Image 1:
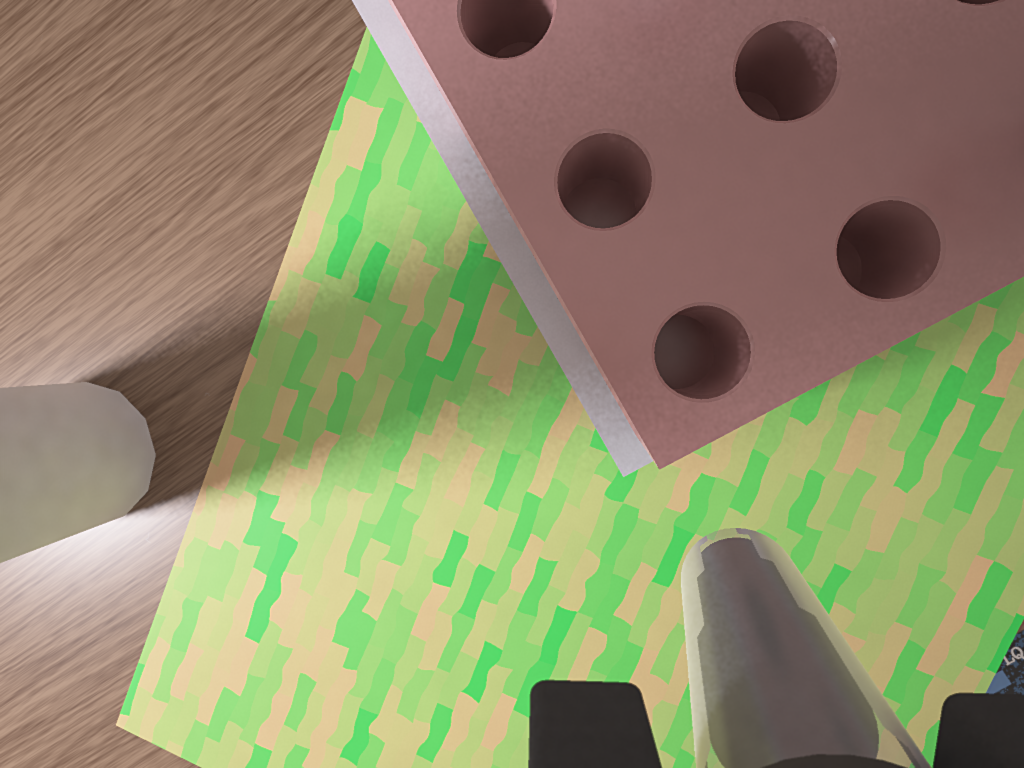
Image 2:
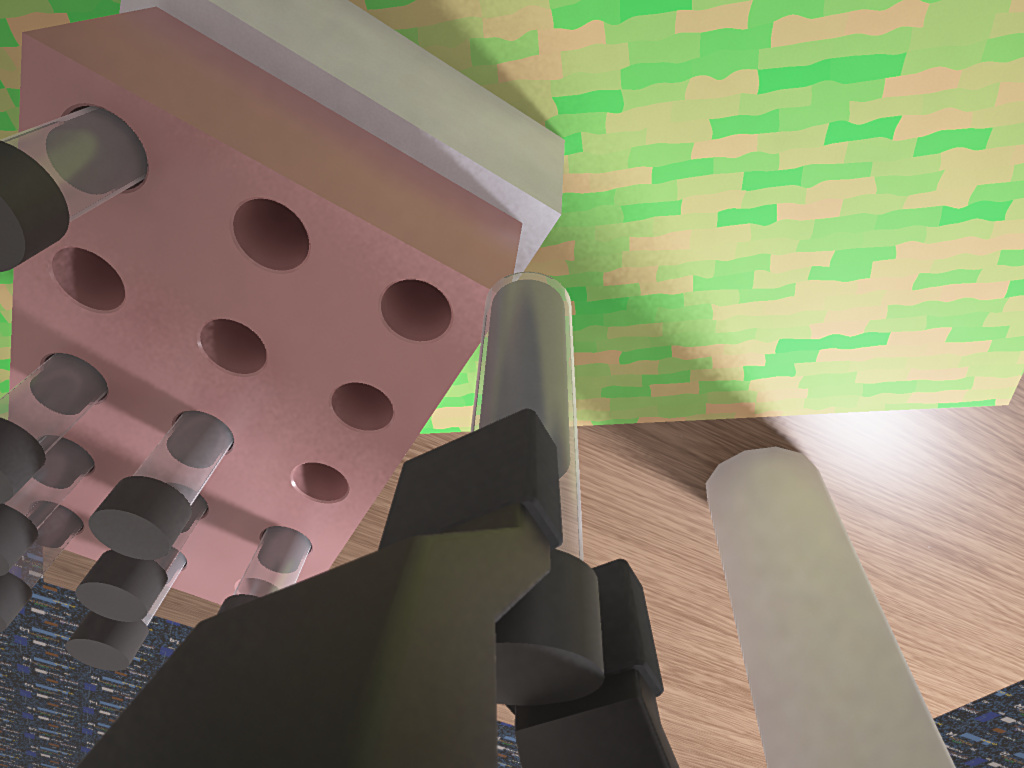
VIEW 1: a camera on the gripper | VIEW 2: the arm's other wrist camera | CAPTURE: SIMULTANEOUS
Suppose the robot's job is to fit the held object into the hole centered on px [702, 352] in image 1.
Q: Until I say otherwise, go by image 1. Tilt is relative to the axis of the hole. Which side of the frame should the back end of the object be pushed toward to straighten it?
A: Right

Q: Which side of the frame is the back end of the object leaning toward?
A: Left

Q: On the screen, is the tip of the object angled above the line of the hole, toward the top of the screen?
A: No

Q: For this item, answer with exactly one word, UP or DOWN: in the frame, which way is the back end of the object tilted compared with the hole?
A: UP

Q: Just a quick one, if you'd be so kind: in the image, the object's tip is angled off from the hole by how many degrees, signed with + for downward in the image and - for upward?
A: +1.8°

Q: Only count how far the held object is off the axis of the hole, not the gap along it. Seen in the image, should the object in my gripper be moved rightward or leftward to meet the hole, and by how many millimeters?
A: Leftward, 0.9 mm

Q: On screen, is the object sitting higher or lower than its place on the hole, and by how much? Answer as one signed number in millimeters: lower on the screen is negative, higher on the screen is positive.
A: -40.0 mm
